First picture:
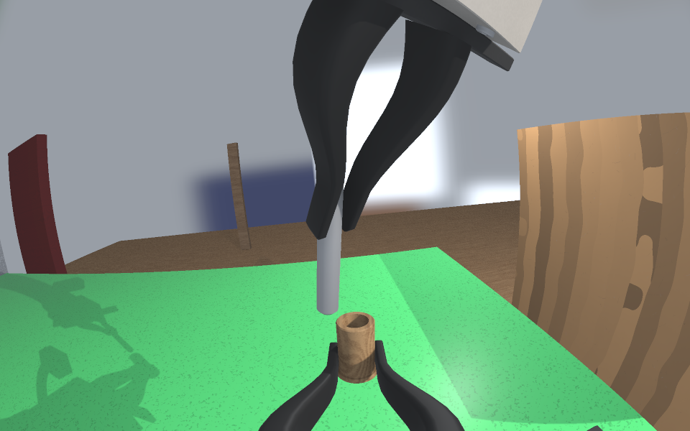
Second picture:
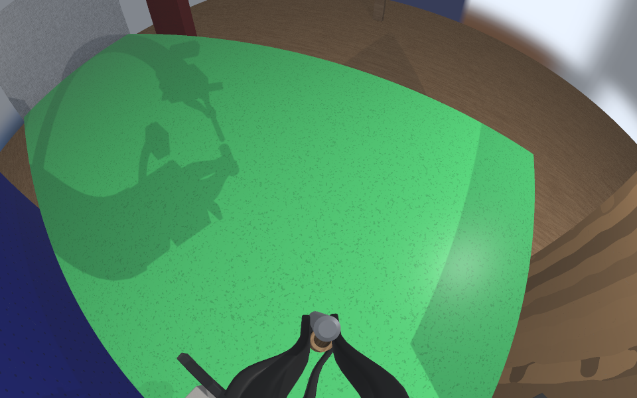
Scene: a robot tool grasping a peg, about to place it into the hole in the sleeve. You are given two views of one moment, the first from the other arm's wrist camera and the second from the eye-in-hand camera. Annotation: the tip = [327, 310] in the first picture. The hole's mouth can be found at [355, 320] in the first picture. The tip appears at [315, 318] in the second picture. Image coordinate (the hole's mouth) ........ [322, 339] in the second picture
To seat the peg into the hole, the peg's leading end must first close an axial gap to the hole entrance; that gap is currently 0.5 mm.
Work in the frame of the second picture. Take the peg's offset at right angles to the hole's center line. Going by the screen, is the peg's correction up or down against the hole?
The correction is down on the screen.

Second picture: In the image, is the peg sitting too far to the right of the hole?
No

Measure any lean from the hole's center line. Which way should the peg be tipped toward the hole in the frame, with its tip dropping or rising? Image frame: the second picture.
dropping

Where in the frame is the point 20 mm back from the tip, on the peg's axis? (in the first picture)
[328, 264]

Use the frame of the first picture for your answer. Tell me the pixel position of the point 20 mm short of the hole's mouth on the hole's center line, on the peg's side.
[352, 269]

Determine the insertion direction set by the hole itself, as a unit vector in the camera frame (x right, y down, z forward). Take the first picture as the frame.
[0.06, 0.98, 0.19]

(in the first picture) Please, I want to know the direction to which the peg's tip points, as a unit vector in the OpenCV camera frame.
[-0.04, 0.96, 0.29]

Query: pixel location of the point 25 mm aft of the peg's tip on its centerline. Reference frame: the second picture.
[318, 320]

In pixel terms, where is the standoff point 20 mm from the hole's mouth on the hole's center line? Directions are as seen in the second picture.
[325, 338]

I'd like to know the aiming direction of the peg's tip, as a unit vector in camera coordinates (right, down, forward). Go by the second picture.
[-0.05, 0.39, 0.92]

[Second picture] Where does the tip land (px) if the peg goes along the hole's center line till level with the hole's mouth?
[315, 318]

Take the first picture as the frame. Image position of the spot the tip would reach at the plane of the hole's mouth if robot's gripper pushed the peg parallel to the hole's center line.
[327, 312]

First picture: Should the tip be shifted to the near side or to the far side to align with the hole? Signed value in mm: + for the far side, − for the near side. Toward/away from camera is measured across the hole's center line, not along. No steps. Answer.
-8

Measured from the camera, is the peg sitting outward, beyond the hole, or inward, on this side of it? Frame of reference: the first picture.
Outward
